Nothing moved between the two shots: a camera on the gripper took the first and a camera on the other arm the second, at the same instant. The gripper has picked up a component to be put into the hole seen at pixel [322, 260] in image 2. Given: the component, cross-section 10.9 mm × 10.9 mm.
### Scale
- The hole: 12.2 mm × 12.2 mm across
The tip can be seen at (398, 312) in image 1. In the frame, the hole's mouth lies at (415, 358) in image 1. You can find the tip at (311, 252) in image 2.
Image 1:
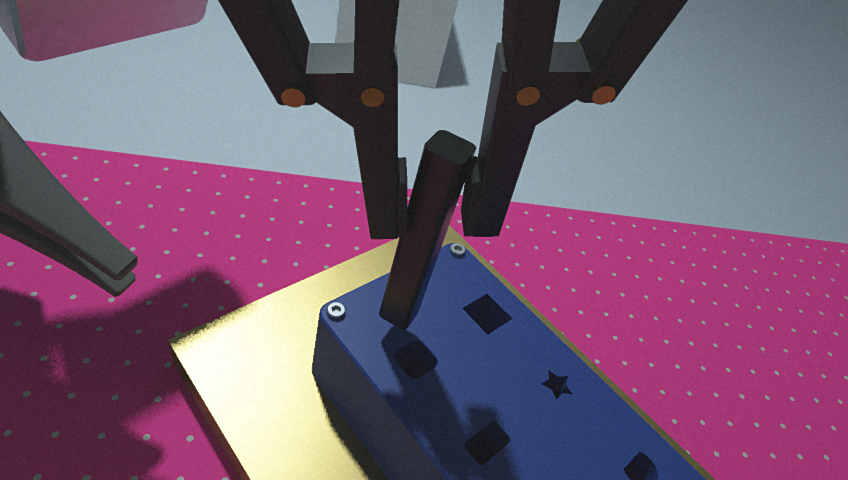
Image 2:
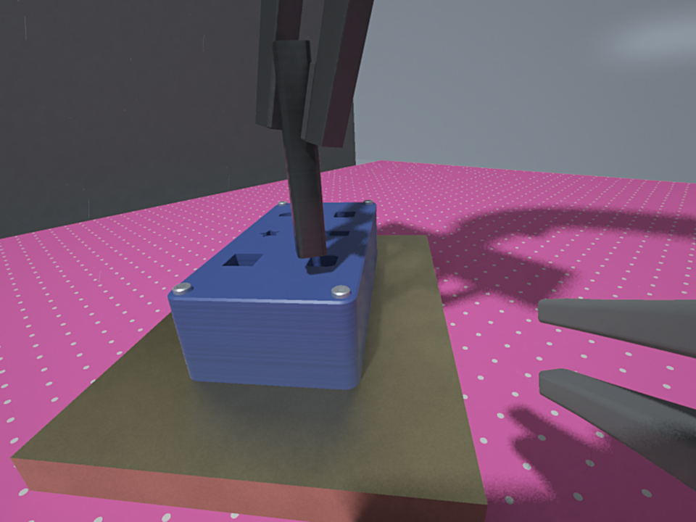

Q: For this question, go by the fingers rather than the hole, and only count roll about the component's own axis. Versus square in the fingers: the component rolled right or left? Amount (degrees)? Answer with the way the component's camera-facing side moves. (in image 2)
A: Left, 31.1°

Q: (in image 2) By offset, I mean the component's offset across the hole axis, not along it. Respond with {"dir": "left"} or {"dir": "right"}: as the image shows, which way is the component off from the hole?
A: {"dir": "left"}

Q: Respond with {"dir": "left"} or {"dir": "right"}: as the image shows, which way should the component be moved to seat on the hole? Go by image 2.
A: {"dir": "right"}

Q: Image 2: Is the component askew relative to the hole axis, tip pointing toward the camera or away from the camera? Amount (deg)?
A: 0.0°

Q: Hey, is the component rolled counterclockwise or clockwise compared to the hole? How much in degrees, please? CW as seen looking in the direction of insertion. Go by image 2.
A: Counterclockwise, 21.9°

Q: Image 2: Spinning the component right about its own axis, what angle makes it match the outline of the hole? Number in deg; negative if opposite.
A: -21.9

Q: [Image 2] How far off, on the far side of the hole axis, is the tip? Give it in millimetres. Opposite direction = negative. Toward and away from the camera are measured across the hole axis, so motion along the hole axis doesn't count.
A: -12.6

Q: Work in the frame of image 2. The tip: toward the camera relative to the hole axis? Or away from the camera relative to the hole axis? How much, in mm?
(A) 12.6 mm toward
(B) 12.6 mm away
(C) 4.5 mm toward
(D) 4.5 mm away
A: A

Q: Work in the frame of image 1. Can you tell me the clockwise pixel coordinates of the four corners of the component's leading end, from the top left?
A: (392, 294), (420, 309), (405, 331), (376, 315)

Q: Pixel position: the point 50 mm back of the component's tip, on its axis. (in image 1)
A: (433, 200)

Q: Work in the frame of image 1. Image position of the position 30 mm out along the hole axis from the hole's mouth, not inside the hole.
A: (437, 303)

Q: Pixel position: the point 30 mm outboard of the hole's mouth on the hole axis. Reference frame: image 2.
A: (316, 189)

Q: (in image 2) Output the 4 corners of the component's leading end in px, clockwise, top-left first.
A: (295, 249), (322, 245), (328, 255), (298, 259)

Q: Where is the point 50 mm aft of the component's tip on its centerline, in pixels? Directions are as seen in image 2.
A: (297, 108)

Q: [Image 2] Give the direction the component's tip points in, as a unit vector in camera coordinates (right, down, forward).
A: [0.05, 0.92, 0.40]

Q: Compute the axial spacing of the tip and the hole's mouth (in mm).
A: 9.2 mm

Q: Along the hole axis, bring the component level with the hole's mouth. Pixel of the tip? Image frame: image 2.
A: (313, 273)

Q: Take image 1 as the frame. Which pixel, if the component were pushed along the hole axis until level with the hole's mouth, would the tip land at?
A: (393, 328)
